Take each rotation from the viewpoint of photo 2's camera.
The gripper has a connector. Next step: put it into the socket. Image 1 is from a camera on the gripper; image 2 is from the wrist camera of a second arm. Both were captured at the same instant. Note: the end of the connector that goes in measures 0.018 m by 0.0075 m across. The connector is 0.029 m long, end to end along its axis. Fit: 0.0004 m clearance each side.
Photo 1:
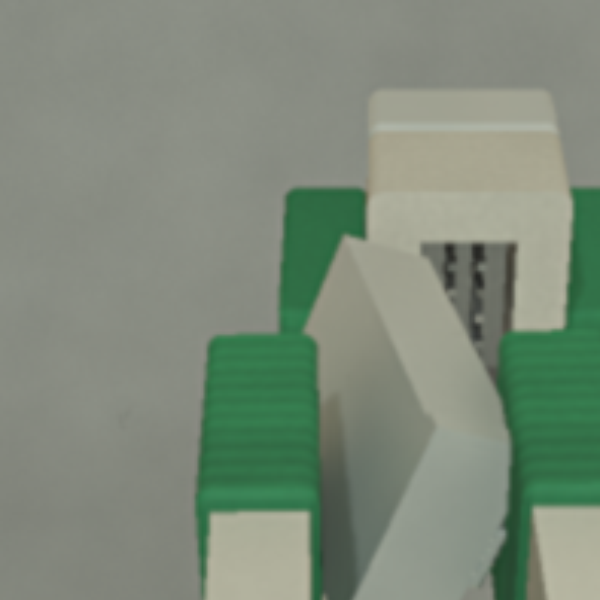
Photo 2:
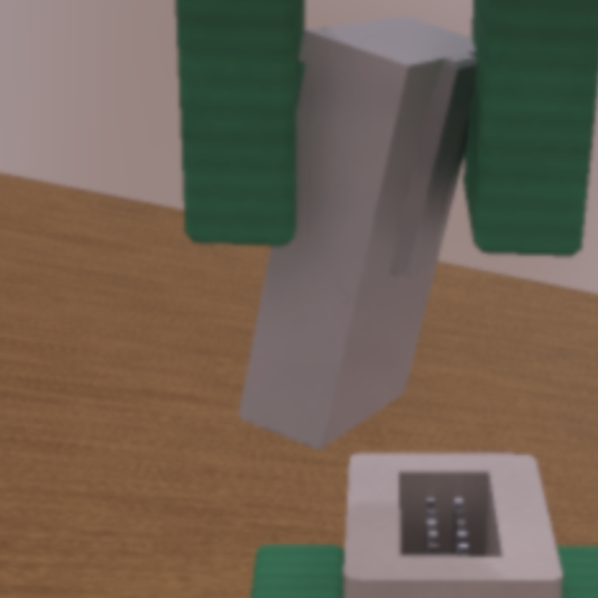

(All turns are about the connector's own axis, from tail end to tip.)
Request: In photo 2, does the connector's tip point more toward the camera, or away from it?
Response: Away

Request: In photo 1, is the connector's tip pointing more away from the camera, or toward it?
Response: Away

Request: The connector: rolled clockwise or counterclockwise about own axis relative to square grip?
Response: Clockwise

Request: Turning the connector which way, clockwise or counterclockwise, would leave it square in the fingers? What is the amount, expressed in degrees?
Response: Counterclockwise, 23°
